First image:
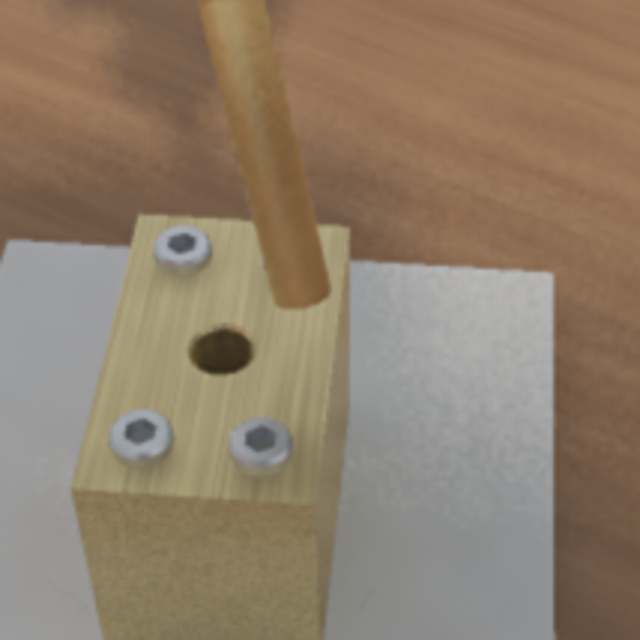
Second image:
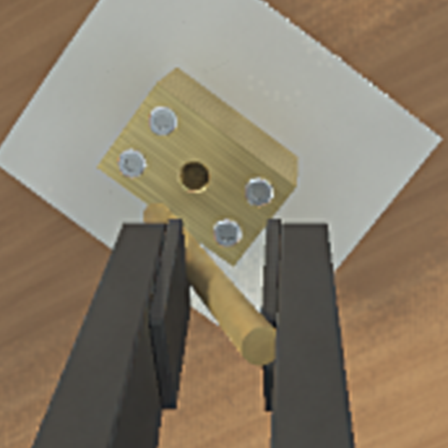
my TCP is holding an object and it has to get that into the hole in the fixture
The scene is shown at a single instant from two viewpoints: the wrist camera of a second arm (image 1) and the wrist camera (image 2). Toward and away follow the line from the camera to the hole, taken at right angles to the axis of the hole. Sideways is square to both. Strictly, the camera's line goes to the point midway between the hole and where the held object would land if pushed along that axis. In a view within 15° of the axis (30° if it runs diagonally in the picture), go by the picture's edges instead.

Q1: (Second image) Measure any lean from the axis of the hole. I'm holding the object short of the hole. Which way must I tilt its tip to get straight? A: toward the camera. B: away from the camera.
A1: A
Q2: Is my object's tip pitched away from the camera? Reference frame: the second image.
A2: Yes.
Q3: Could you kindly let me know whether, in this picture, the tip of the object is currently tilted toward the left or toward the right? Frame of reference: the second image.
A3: The tip is tilted toward the left.
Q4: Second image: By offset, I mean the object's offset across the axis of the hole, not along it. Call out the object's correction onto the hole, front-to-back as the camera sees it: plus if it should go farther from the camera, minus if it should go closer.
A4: -7.8 mm
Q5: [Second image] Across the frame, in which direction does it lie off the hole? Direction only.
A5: left
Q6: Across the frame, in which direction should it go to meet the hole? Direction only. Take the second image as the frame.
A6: right
